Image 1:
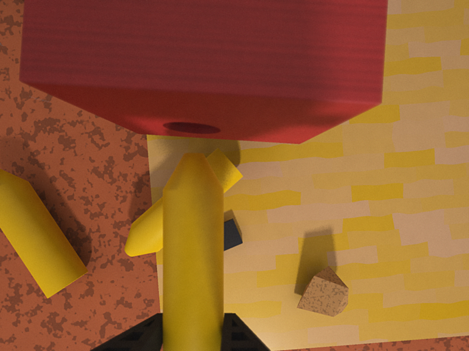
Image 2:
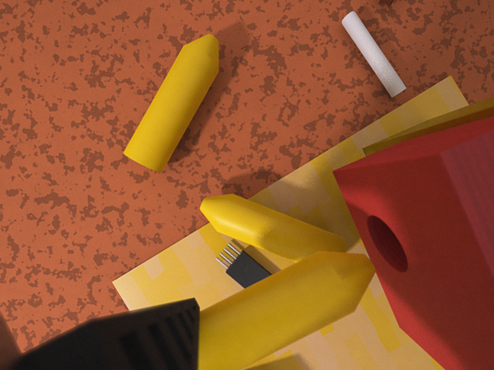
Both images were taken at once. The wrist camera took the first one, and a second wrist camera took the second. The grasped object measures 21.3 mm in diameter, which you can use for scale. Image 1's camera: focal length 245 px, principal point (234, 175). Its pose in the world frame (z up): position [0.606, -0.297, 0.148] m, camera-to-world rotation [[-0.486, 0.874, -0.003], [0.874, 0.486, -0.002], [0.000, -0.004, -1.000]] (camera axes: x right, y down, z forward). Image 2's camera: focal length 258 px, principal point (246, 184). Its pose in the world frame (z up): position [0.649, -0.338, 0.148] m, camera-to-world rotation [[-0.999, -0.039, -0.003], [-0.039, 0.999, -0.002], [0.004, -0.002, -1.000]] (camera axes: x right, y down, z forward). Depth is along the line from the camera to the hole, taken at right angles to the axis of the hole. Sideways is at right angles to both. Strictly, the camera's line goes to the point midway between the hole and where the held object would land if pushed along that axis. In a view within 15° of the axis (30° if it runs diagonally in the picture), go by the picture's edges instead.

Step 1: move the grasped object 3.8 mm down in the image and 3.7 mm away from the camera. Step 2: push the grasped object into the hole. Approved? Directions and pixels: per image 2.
No. That move goes the wrong way. Swing the grasped object's back end 3 degrees up in the image, pivoting on its tip. Move the grasped object 3.8 mm up in the image and 3.7 mm away from the camera. Then guide it straight in.
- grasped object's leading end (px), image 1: (193, 153)
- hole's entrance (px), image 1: (192, 128)
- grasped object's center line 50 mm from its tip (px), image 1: (193, 293)
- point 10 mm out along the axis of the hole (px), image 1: (190, 154)
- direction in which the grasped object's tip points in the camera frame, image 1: [0.00, -1.00, 0.00]
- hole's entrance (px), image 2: (385, 243)
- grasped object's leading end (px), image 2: (369, 263)
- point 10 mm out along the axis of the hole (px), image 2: (360, 254)
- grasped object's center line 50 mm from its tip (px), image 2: (237, 329)
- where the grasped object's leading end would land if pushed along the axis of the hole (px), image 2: (395, 251)
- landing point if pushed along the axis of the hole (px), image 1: (195, 126)
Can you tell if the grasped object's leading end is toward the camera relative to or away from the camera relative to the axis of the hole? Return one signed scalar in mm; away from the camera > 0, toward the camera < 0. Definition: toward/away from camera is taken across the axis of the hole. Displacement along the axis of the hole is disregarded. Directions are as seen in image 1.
-5.2
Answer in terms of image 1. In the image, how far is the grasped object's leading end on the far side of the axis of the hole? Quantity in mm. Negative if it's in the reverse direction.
-5.2
